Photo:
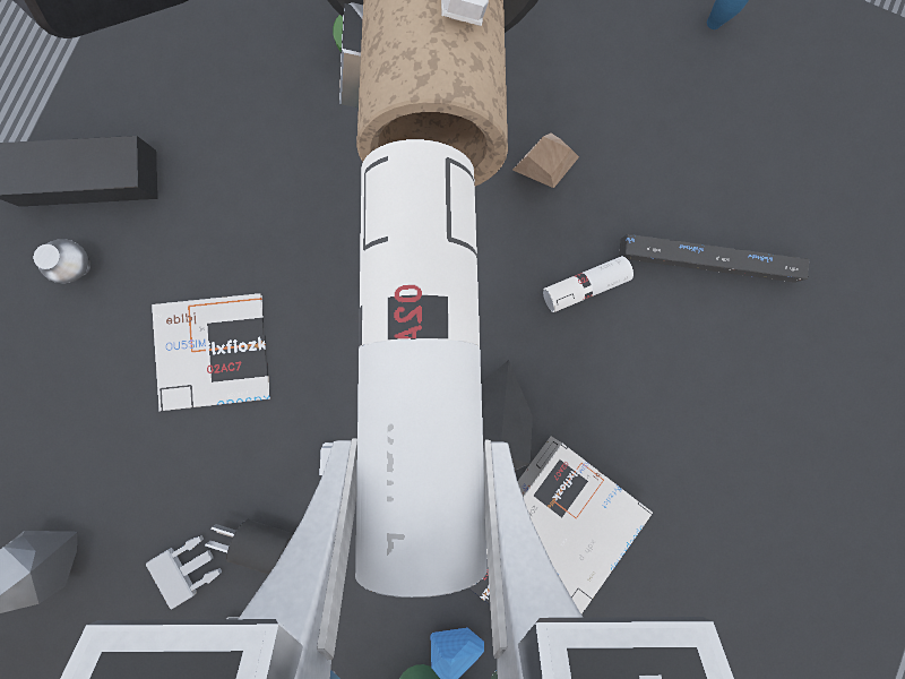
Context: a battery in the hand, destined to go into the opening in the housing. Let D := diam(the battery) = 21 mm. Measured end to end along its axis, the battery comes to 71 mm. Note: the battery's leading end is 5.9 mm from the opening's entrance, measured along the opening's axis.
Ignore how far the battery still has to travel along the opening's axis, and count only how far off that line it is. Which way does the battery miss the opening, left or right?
left
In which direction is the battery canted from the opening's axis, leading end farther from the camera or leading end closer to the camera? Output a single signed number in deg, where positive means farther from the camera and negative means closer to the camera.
-1
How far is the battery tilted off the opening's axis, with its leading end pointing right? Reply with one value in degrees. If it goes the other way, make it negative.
-1
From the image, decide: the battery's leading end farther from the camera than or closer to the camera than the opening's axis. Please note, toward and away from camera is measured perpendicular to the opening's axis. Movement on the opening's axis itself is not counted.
Closer
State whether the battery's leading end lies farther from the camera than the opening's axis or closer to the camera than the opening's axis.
Closer
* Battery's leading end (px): [418, 172]
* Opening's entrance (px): [432, 155]
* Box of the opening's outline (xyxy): [377, 117, 487, 185]
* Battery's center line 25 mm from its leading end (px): [419, 301]
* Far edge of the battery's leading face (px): [418, 199]
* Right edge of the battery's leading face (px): [473, 173]
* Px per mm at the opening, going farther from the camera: 3.1
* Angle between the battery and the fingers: 34 deg
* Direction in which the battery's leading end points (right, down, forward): [-0.02, -0.99, 0.17]
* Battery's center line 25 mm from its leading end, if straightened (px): [416, 300]
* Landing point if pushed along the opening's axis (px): [418, 144]
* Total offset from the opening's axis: 0.0043 m
